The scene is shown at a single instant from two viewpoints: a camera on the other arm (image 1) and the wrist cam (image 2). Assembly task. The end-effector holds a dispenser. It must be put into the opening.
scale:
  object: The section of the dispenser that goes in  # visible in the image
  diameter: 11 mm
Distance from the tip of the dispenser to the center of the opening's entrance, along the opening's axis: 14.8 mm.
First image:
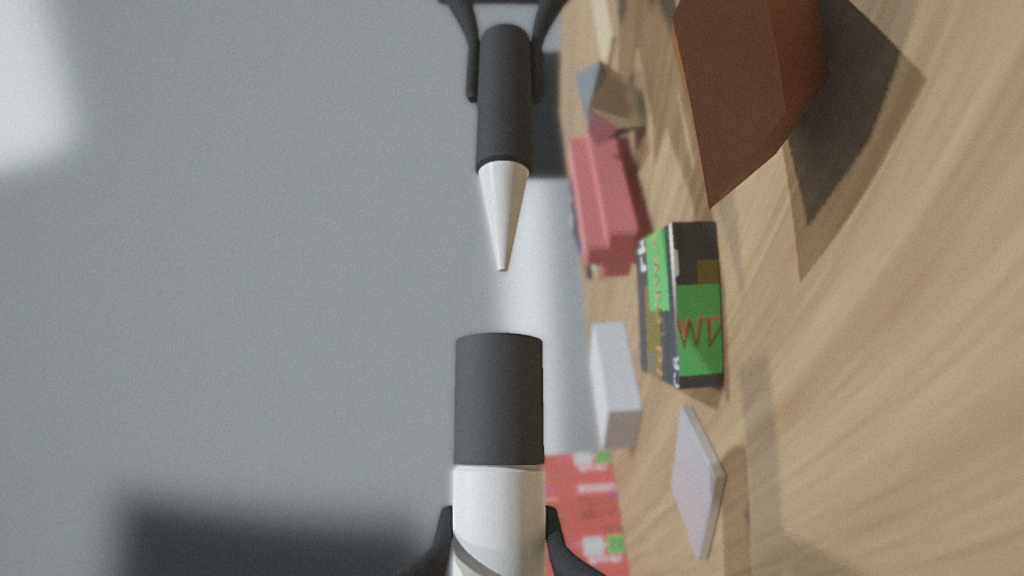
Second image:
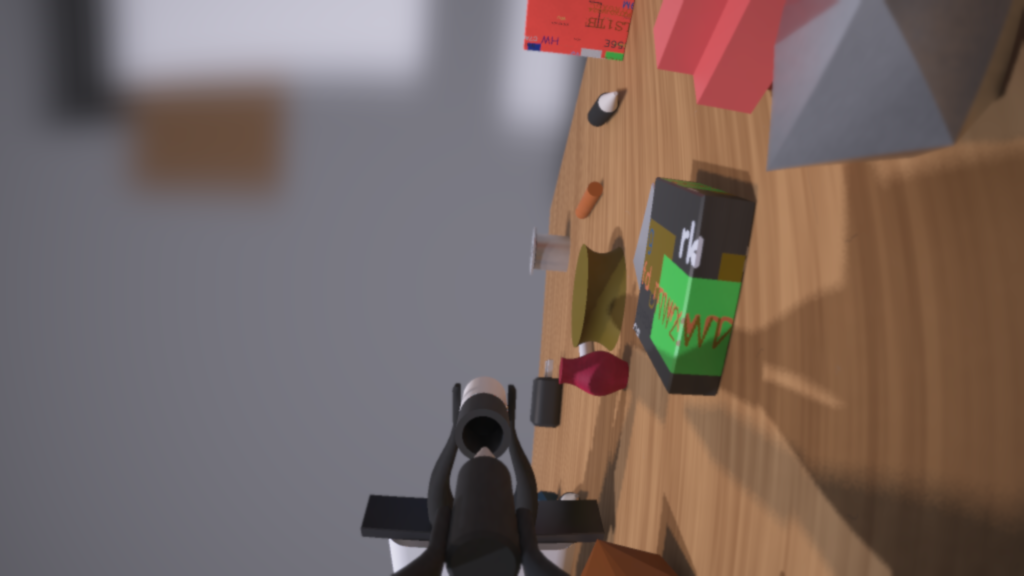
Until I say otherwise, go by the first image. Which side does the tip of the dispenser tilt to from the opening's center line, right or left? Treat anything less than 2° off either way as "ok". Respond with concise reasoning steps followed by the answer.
Tip at (503, 270)
50 mm back along its center line: (504, 78)
If it were straight, that would be at (504, 78)
The difference has a component of 0.6 px right
At about 4.12 px/mm, that's 0.6 / 4.12 = 0.1 mm
Its back end leans asin(0.1 / 50) = 0° that way
Final answer: ok

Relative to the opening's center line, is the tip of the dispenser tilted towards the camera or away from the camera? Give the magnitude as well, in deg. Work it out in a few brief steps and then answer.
Tip at (503, 270)
50 mm back along its center line: (504, 78)
If it were straight, that would be at (504, 78)
The difference has a component of 0.2 px away from the camera
At about 2.61 px/mm, that's 0.2 / 2.61 = 0.1 mm
Its back end leans asin(0.1 / 50) = 0° that way
Final answer: 0°
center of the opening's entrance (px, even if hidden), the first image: (499, 342)
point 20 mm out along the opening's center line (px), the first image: (499, 247)
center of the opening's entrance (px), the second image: (482, 435)
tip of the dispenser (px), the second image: (484, 450)
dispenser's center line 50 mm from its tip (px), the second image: (483, 529)
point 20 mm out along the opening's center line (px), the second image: (482, 456)
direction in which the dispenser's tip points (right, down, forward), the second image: [-0.04, -0.01, 1.00]
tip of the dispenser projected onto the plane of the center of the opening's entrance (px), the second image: (485, 436)
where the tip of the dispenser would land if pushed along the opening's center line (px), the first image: (503, 342)

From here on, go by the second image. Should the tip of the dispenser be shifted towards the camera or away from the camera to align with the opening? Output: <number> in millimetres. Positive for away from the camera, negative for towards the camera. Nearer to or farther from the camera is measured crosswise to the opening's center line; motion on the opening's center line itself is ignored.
0.0
